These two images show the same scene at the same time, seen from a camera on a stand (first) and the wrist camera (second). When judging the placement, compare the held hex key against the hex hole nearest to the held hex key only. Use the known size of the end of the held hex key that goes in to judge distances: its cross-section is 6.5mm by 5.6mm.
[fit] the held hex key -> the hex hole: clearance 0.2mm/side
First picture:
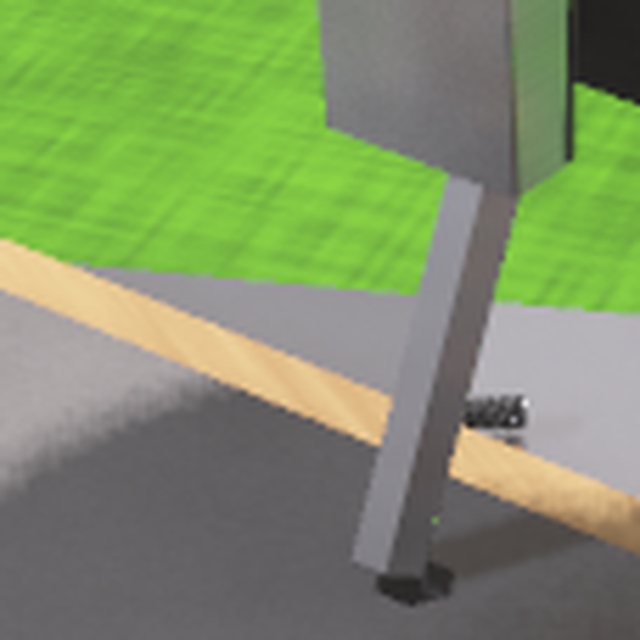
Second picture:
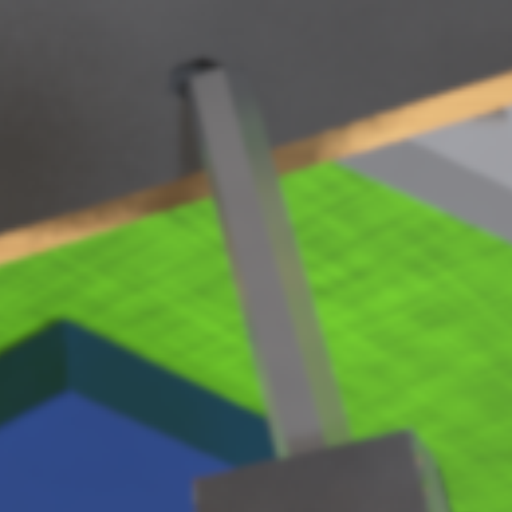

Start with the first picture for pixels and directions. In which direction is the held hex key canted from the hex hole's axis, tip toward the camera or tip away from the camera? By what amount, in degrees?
toward, 17°
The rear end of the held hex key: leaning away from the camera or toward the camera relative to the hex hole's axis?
away
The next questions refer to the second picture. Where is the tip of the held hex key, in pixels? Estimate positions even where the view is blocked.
[215, 77]
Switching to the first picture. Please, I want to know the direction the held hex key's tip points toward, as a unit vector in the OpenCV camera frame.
[-0.24, 0.91, 0.34]
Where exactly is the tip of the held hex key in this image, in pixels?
[387, 567]
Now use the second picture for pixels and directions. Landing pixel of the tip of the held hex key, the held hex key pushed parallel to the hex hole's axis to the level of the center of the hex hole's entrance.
[213, 68]
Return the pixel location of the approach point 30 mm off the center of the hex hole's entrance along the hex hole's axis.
[246, 375]
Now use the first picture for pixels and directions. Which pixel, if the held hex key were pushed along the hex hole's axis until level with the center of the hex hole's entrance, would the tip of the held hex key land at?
[387, 578]
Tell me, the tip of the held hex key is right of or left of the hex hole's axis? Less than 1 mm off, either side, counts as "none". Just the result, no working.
left
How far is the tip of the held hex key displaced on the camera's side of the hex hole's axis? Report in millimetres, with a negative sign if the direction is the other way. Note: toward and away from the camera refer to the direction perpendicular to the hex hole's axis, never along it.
-0.4
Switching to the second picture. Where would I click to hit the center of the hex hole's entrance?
[199, 80]
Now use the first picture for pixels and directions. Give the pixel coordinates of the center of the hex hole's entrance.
[414, 581]
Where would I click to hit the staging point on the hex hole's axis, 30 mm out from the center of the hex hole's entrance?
[416, 249]
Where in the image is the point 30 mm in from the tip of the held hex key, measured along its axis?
[479, 202]
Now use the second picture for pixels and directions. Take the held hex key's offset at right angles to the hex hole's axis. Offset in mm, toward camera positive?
1.4 mm
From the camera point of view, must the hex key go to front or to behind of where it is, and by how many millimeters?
To behind, 1.4 mm
